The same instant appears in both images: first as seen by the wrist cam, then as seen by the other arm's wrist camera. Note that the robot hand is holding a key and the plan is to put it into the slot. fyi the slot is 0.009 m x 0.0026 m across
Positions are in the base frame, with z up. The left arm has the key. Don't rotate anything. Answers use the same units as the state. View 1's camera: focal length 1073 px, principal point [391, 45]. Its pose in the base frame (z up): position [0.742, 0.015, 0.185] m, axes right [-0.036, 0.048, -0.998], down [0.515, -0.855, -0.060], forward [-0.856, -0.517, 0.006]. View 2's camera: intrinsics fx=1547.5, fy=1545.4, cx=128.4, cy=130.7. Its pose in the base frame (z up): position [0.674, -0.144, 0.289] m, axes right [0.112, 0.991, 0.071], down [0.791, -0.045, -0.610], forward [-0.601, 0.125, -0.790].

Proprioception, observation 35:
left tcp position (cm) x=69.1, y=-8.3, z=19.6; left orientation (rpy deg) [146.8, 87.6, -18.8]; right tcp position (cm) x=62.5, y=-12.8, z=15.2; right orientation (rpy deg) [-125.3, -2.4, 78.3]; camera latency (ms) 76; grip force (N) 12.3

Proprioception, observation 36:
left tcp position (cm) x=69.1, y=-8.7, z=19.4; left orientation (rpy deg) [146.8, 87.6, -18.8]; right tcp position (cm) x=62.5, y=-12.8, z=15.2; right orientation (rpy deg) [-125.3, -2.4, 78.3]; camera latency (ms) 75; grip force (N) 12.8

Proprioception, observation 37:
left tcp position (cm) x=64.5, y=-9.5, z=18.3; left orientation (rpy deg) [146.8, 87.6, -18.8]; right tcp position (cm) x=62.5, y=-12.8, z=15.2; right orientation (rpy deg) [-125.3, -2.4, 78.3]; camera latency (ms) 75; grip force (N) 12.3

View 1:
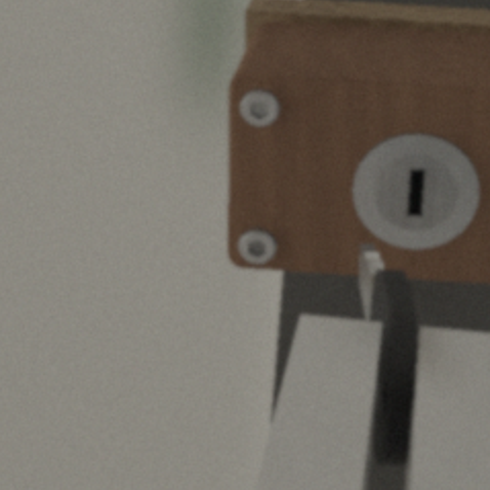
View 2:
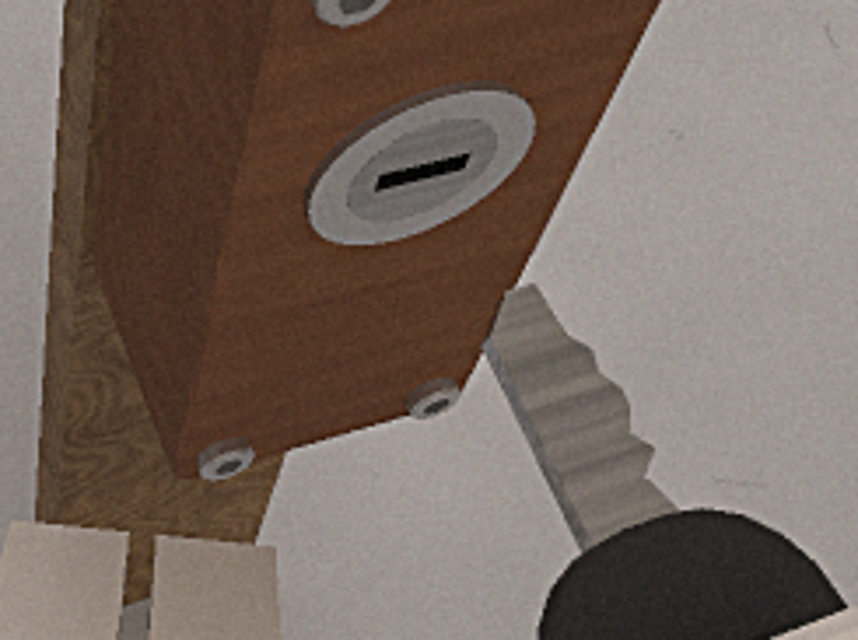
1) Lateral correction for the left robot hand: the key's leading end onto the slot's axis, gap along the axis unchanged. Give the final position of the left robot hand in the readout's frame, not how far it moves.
x=64.5, y=-9.3, z=17.5
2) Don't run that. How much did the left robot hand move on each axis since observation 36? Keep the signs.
x=-4.6, y=-0.8, z=-1.1
